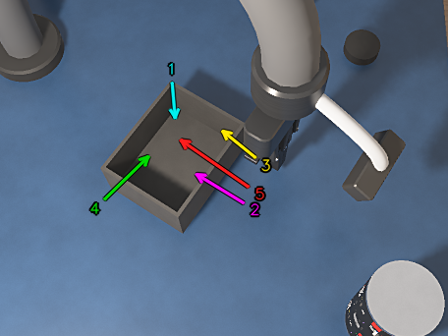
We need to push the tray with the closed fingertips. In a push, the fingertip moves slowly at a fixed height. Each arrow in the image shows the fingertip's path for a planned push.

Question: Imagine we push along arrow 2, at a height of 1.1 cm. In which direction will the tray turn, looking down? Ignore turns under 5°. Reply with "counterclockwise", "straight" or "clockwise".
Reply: straight
